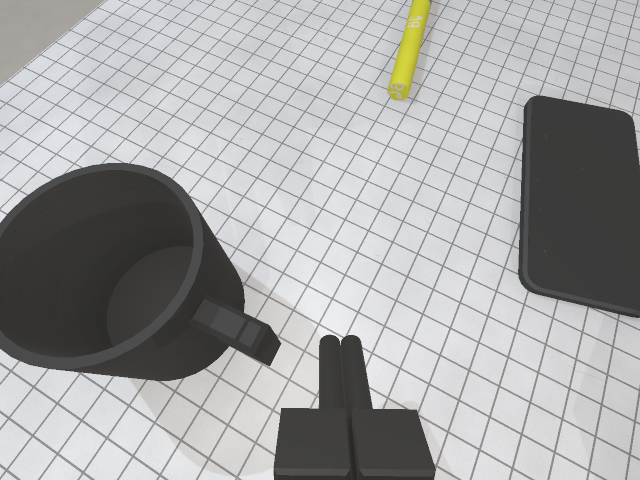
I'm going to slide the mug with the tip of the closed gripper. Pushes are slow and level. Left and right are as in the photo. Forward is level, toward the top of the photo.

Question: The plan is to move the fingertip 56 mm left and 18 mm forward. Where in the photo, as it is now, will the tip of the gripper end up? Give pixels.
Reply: (210, 311)

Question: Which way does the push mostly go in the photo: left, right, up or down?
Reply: left

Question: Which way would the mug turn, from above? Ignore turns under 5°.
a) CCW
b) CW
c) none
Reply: c

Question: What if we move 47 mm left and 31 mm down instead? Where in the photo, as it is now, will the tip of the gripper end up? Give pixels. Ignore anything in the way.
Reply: (241, 360)

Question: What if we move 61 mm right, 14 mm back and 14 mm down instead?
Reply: (477, 391)

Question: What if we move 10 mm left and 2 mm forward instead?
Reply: (315, 349)

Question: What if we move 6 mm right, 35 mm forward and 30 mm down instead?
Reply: (346, 291)

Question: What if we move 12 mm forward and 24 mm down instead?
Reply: (336, 333)

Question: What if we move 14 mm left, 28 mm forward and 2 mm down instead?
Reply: (307, 289)
